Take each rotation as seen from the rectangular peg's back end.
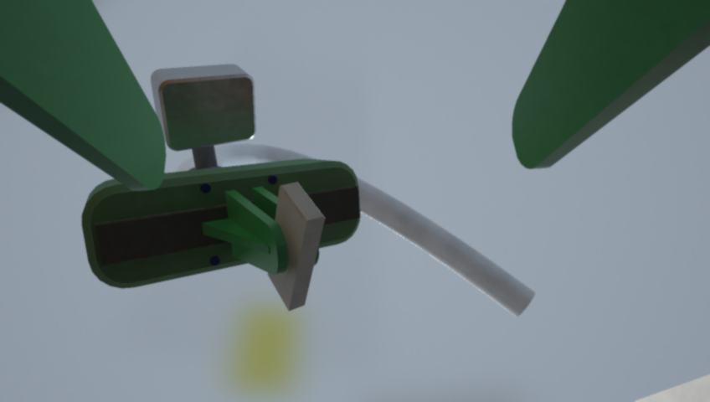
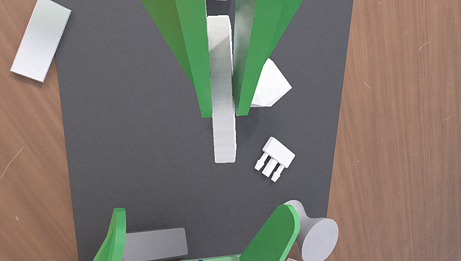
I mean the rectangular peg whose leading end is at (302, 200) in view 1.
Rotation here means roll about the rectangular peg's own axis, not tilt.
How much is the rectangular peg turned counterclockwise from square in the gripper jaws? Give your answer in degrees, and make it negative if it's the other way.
-6
